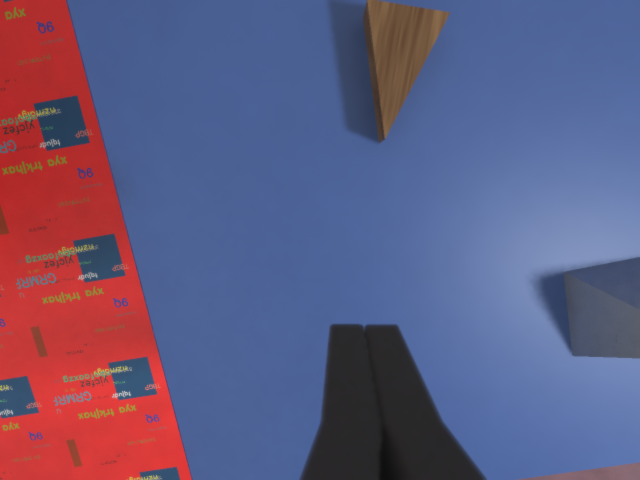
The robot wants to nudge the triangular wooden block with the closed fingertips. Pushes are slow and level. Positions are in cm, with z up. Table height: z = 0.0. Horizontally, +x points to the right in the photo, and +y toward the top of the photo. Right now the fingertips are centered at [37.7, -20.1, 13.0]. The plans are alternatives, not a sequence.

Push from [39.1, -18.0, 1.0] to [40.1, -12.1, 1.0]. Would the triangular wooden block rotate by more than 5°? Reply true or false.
false

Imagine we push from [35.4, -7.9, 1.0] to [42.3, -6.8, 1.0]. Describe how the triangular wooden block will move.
It slides, and turns clockwise by about 65° (seen from above).

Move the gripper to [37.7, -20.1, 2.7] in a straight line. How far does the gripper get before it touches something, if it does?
All the way

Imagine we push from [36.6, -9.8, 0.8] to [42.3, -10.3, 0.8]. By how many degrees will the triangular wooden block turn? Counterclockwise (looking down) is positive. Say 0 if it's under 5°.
49

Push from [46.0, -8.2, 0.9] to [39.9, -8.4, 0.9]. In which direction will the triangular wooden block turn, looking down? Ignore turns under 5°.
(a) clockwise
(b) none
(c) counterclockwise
c

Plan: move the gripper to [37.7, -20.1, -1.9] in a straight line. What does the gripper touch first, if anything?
The table

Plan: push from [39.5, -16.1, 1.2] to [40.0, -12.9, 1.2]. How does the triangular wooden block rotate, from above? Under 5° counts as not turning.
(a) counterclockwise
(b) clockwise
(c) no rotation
c
